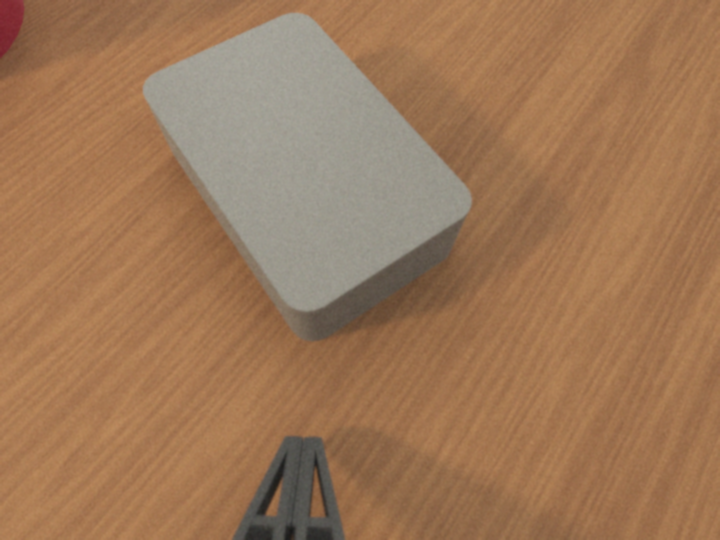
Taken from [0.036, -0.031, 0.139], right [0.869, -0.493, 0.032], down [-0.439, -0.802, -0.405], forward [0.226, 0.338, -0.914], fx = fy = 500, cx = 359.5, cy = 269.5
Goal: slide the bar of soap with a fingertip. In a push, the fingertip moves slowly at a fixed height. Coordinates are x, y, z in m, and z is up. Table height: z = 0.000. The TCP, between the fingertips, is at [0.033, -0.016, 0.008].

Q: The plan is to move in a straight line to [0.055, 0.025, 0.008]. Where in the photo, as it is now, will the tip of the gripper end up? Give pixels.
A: [305, 271]

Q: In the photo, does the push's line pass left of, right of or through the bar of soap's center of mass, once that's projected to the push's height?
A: Through it

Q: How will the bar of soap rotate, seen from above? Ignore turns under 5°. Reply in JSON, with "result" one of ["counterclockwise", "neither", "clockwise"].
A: {"result": "neither"}
